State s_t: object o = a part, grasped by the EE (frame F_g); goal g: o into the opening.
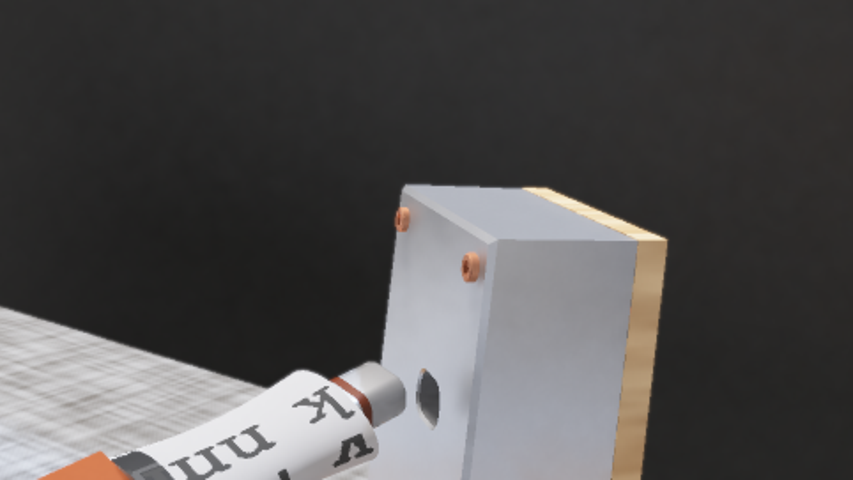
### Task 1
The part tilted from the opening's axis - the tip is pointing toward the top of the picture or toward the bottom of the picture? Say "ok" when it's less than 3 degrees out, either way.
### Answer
up
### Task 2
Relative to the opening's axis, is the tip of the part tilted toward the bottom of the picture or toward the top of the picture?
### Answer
up
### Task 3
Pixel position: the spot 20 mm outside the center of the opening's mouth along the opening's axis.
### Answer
[301, 407]
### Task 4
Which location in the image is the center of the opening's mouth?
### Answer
[427, 398]
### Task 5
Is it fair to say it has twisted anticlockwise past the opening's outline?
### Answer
No
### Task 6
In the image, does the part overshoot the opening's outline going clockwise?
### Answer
Yes.
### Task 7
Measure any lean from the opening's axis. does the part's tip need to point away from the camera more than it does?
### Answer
no
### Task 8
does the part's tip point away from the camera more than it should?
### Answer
yes
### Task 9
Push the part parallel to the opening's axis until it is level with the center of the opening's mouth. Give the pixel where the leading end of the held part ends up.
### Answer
[427, 384]
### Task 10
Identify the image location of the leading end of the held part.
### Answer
[386, 386]
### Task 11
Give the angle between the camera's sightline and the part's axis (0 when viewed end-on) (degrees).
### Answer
59.2 degrees
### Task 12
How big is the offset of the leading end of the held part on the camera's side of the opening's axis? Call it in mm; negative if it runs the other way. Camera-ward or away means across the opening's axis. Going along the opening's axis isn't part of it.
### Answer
0
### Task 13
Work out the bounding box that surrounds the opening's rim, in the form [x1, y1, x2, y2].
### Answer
[417, 371, 438, 427]
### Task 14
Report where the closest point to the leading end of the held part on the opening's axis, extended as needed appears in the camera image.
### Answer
[386, 401]
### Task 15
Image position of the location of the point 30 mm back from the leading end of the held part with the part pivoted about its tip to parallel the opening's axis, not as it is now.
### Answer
[183, 399]
